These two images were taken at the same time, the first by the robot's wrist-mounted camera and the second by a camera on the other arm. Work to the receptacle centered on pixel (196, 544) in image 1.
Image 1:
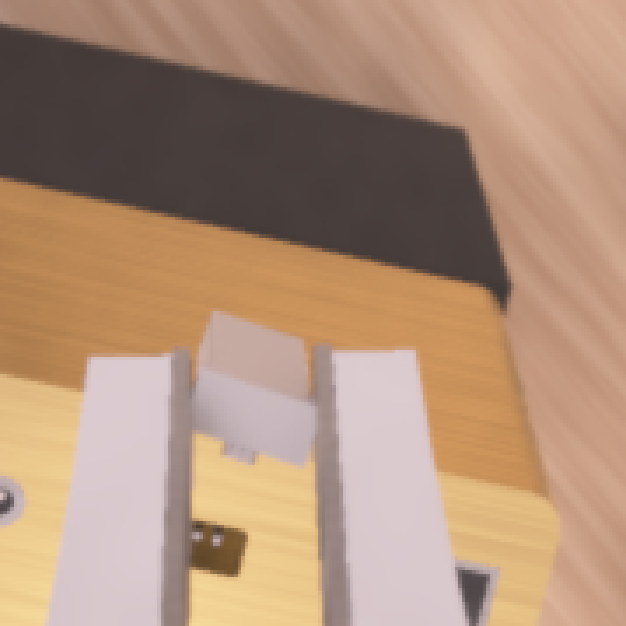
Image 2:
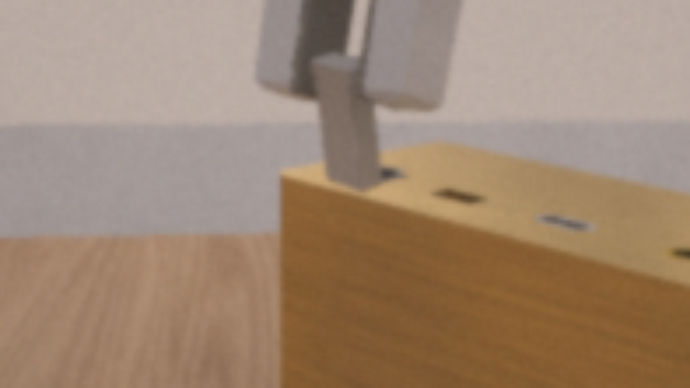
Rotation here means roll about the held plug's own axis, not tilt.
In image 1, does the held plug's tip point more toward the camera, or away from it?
away
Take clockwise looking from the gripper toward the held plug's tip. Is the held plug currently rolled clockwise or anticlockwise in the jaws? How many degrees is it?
19 degrees clockwise
